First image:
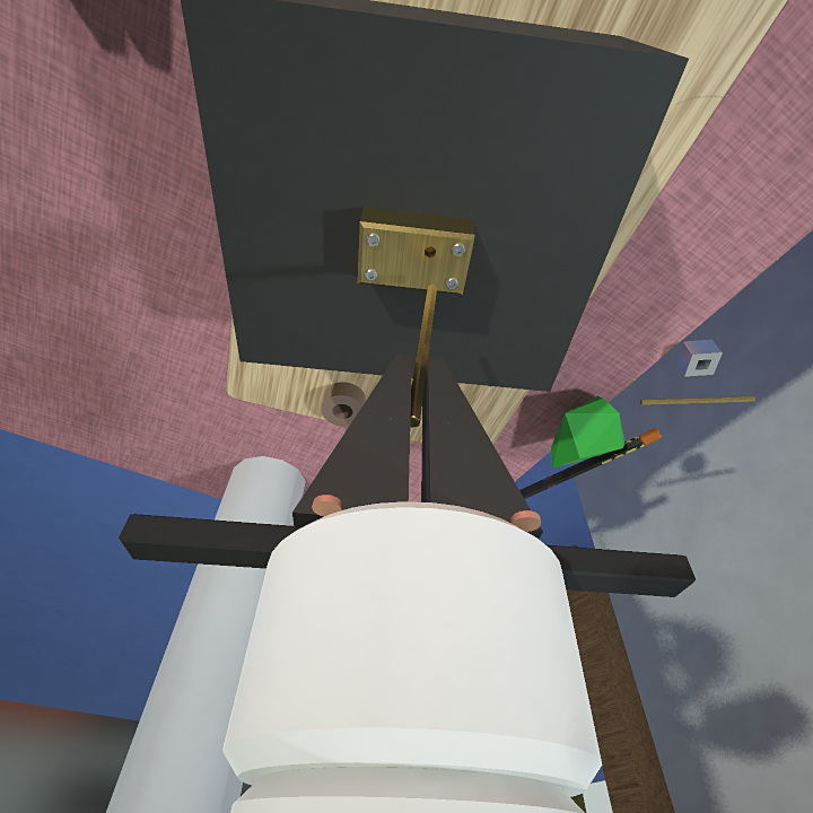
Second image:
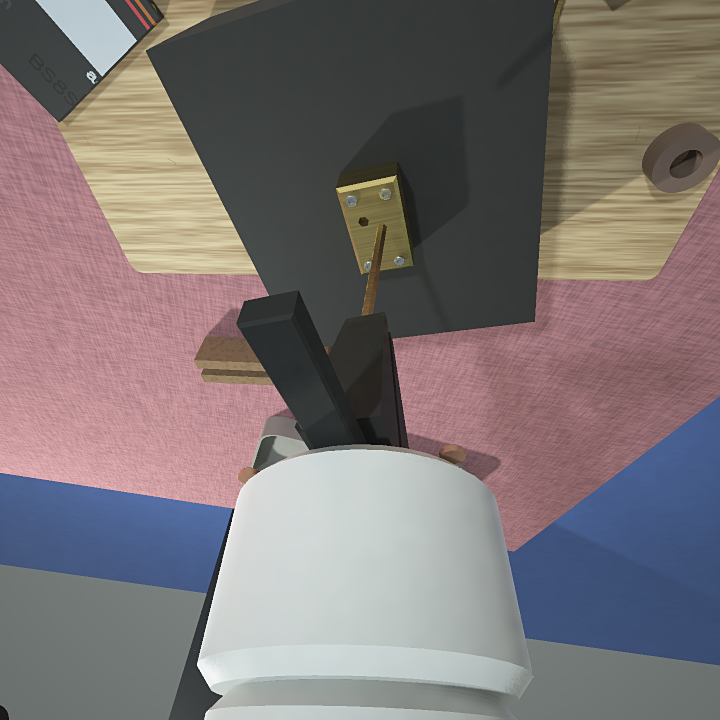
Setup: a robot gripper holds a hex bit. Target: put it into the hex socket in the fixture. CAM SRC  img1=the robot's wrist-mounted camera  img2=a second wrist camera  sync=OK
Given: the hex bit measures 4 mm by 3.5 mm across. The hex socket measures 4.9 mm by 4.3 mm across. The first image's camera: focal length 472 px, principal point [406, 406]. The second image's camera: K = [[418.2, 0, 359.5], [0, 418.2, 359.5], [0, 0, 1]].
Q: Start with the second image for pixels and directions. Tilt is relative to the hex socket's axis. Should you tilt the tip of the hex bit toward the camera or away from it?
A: away
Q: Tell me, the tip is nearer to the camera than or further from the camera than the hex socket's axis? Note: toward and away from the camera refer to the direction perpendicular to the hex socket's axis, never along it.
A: Nearer
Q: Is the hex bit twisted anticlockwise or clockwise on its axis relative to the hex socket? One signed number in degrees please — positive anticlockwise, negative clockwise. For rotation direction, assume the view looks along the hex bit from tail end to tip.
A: 0
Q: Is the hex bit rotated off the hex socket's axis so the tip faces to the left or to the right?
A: Right
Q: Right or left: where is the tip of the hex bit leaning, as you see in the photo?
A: right
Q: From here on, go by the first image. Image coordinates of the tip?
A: [432, 288]
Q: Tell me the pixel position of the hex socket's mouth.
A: [430, 252]
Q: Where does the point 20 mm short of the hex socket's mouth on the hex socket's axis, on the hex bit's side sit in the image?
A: [431, 277]
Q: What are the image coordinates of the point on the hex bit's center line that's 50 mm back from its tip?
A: [422, 359]
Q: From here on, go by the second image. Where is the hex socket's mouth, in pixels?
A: [363, 221]
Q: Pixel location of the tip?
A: [382, 226]
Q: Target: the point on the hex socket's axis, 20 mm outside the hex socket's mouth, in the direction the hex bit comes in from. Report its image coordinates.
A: [359, 247]
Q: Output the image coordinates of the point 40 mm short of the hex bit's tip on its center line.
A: [370, 296]
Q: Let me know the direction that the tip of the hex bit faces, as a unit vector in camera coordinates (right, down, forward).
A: [0.13, -0.79, 0.59]
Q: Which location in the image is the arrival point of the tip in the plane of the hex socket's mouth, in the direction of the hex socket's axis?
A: [383, 213]
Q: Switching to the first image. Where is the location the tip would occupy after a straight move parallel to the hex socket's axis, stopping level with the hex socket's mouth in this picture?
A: [431, 274]
